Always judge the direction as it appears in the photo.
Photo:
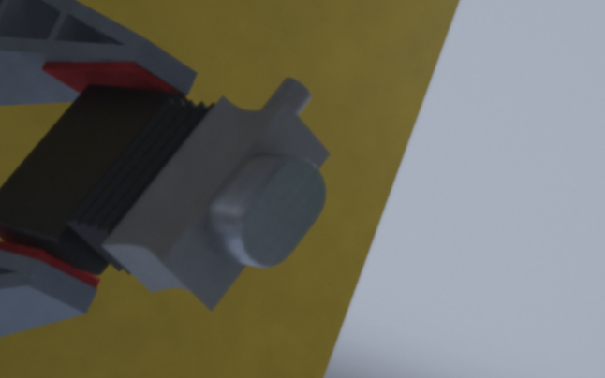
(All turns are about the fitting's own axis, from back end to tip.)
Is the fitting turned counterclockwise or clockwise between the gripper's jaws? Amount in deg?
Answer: 14° clockwise
